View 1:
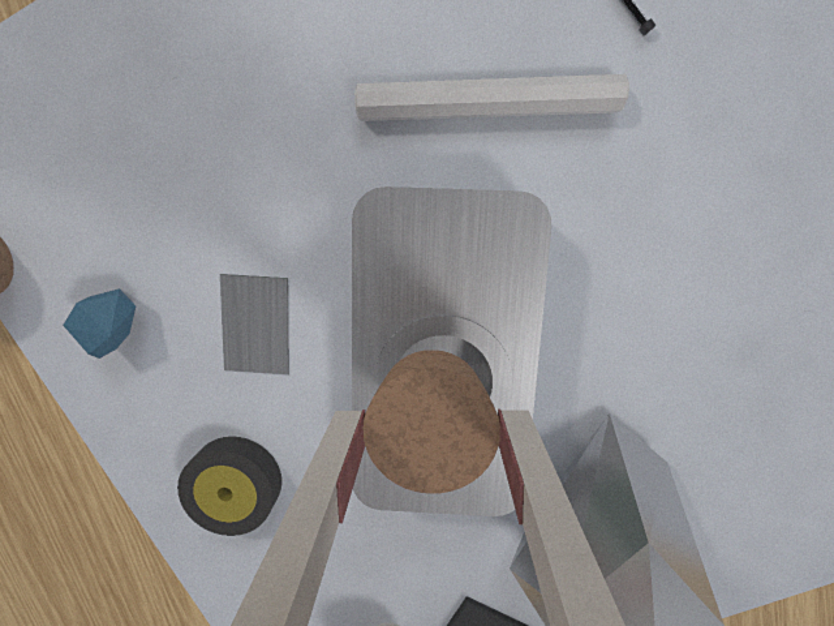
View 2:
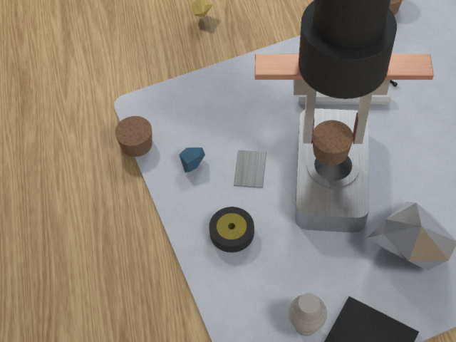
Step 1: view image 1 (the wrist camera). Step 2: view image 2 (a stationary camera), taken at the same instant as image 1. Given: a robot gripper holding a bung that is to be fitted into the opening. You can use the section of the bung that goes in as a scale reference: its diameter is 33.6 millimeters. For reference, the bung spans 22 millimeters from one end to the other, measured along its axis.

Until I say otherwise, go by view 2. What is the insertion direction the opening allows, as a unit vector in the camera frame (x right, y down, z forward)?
[0.04, 0.55, 0.84]

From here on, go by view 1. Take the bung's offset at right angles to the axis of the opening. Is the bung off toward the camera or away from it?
toward

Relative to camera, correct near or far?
Far

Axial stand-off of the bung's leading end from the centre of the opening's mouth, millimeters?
18.3 mm

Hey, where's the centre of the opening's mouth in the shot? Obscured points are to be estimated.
(443, 383)

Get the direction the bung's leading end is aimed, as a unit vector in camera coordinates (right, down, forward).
[0.04, -0.23, 0.97]

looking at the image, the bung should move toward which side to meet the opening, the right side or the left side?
the right side

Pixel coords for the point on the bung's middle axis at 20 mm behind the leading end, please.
(431, 429)

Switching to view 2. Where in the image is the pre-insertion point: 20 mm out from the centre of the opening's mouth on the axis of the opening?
(335, 152)

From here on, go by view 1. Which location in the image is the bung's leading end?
(432, 398)

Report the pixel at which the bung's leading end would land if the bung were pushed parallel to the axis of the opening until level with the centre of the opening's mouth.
(432, 376)

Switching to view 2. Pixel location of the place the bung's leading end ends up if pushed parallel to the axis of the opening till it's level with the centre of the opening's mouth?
(329, 162)

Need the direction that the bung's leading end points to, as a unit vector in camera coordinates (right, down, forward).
[0.04, 0.55, 0.84]

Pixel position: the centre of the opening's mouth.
(333, 164)

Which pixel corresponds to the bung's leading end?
(330, 151)

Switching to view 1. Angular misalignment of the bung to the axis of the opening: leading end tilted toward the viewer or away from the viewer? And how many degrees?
0 degrees

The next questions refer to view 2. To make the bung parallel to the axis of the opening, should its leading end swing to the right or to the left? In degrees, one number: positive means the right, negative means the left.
0

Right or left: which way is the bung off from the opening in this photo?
It's off to the left.
